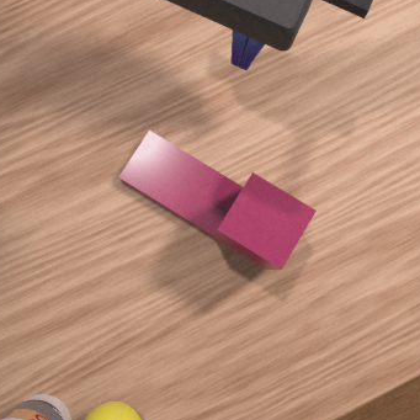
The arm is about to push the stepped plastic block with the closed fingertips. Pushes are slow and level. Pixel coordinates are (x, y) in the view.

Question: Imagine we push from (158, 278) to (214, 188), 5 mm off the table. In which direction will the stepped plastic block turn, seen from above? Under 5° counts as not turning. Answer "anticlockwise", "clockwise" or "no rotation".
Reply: clockwise
